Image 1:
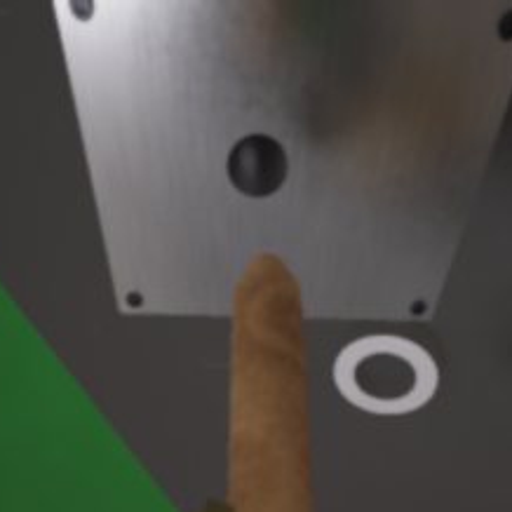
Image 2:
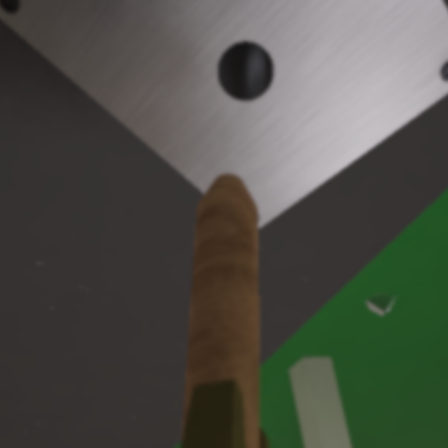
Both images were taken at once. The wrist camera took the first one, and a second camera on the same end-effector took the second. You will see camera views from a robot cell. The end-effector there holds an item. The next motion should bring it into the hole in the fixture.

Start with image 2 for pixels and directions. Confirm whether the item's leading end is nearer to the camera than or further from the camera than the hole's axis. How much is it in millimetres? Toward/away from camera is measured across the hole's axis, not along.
further, 1.4 mm

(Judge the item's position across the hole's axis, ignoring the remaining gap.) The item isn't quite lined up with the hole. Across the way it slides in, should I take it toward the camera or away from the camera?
toward

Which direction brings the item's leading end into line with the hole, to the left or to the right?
right

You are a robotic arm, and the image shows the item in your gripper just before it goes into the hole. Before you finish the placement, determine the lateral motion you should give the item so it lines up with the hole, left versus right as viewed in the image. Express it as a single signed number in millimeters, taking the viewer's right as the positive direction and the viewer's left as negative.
+3.7 mm
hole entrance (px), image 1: (257, 167)
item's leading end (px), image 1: (266, 270)
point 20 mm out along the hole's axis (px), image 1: (258, 217)
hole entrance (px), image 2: (245, 72)
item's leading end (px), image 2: (228, 187)
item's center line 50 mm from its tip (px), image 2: (222, 363)
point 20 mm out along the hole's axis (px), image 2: (245, 120)
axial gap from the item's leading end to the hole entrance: 43.2 mm
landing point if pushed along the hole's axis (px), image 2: (231, 77)
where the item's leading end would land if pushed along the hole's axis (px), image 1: (264, 152)
